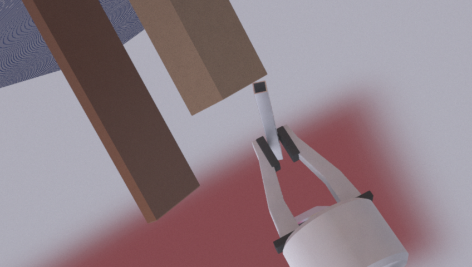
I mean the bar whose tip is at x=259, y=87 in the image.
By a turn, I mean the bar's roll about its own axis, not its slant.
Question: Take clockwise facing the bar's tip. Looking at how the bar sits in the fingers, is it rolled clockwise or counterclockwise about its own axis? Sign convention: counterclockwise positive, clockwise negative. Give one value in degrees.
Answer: -19
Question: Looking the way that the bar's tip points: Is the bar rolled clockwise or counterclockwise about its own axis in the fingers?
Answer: counterclockwise
